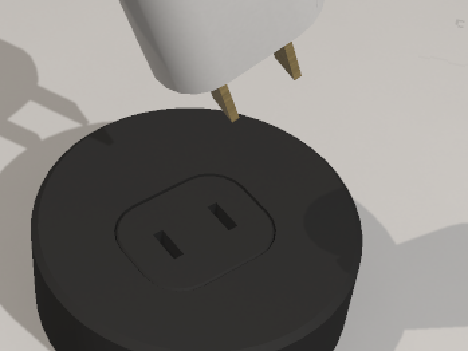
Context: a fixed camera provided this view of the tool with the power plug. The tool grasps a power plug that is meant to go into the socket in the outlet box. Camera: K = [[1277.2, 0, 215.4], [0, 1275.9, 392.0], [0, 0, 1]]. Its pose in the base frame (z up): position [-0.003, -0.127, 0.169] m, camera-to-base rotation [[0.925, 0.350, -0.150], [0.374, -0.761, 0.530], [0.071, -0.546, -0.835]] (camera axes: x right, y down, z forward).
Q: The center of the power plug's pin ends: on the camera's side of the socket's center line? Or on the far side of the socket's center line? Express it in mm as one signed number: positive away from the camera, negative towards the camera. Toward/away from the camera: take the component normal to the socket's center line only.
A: +5
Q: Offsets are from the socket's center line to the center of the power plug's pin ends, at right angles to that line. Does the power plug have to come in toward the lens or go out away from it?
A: in
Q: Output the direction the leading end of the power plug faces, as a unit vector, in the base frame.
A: [0.21, 0.28, -0.94]
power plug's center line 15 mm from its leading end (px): (238, 33)
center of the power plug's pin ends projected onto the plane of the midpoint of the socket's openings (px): (240, 216)
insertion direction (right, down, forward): [-0.07, 0.55, 0.83]
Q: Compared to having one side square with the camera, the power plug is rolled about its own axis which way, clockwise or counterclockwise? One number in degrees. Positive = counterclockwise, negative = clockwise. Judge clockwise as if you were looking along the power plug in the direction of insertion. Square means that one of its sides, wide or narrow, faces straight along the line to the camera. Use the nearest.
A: +17
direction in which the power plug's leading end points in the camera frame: [0.23, 0.37, 0.90]
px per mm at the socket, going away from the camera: 4.0
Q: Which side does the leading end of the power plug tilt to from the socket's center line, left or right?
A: right
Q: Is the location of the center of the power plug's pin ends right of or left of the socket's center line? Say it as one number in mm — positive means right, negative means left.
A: +8
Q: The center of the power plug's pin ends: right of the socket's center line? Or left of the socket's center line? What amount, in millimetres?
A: 8 mm right
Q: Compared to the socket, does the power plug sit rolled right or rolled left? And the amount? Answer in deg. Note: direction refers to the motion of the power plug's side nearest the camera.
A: 6 degrees left
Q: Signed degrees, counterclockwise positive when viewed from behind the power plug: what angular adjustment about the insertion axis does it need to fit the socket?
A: +6
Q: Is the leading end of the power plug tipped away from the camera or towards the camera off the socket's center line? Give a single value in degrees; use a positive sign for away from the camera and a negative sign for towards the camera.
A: +12
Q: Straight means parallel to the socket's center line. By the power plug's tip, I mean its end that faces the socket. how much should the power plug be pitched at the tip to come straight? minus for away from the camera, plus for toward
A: +12°
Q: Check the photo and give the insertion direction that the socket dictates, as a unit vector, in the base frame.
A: [0.00, 0.00, -1.00]
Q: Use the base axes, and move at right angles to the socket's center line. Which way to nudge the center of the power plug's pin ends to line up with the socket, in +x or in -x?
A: -x
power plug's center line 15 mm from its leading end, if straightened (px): (266, 19)
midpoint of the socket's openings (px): (195, 230)
